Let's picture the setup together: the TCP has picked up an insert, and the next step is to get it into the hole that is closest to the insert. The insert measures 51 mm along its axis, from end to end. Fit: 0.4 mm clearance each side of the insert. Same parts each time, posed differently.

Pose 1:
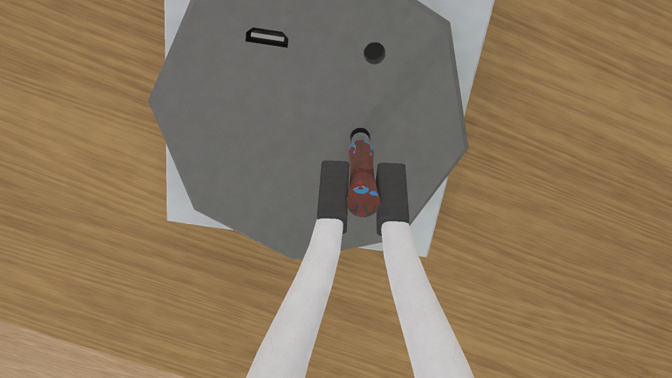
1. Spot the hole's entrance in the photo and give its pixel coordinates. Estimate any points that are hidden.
(360, 137)
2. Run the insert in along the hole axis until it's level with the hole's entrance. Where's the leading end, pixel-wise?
(360, 137)

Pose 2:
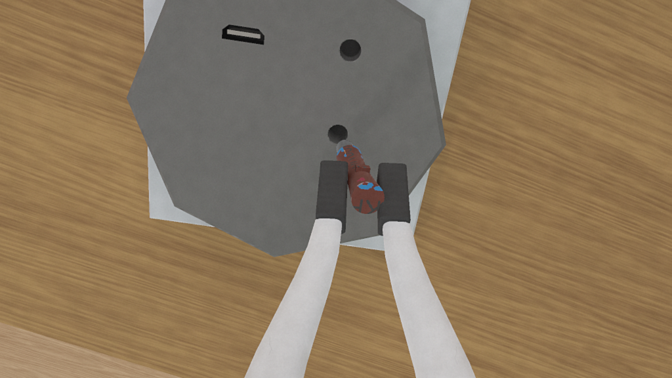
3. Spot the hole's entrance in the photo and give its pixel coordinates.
(337, 134)
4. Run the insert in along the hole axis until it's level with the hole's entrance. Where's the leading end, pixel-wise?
(345, 143)

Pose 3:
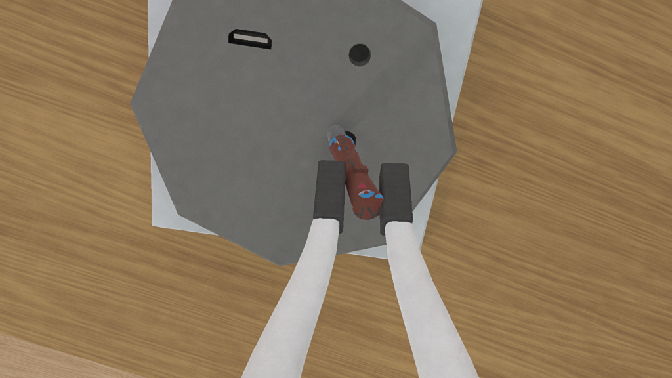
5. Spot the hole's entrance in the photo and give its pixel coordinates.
(346, 141)
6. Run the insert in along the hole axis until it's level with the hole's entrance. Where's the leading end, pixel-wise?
(335, 132)

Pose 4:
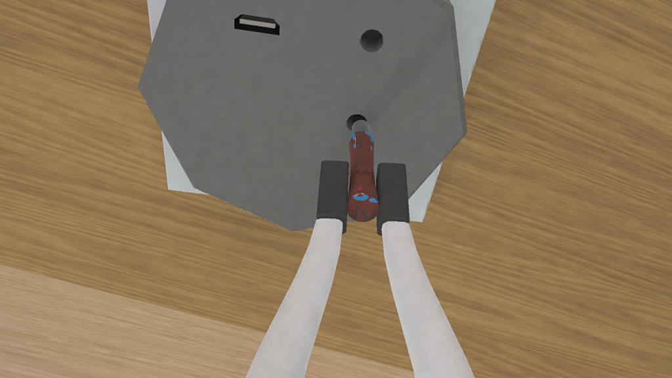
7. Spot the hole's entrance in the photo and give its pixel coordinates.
(356, 123)
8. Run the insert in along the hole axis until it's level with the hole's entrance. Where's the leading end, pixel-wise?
(361, 124)

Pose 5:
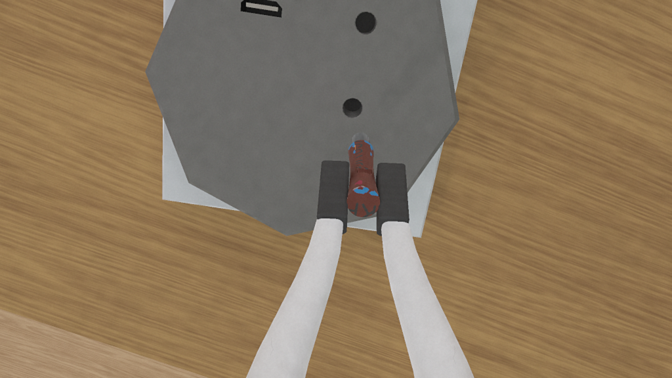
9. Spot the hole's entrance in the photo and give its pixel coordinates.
(352, 108)
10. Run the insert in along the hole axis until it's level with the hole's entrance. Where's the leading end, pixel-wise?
(360, 133)

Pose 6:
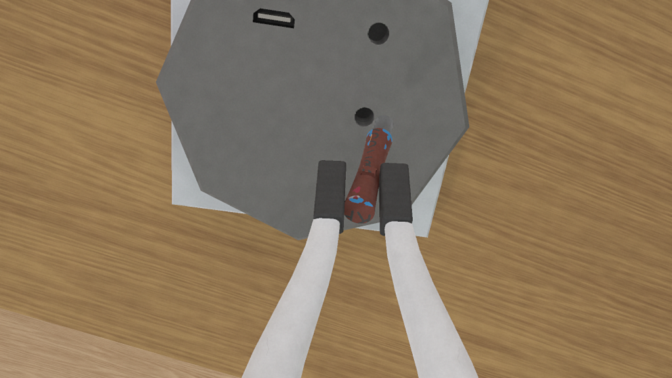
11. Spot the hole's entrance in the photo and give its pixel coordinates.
(364, 117)
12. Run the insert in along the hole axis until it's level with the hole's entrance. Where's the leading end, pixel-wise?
(381, 114)

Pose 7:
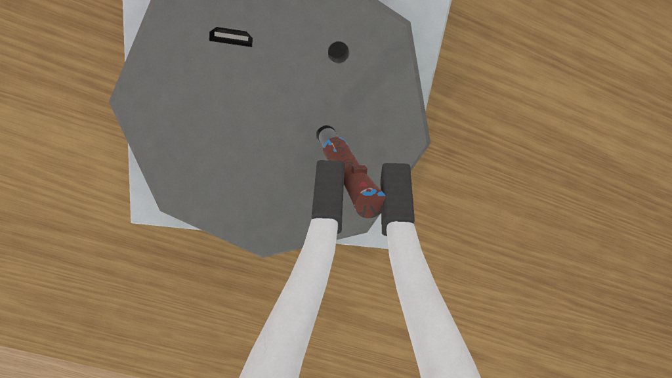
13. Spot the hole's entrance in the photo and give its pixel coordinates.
(326, 135)
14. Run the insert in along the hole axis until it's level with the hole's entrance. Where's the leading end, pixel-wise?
(326, 129)

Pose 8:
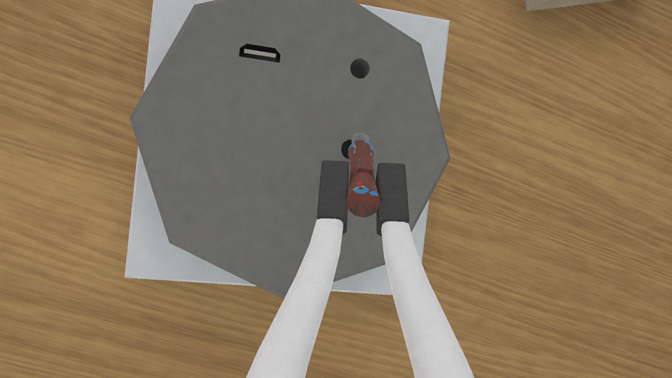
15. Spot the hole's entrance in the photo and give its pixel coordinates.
(350, 149)
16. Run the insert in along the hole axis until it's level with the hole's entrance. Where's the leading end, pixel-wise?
(356, 142)
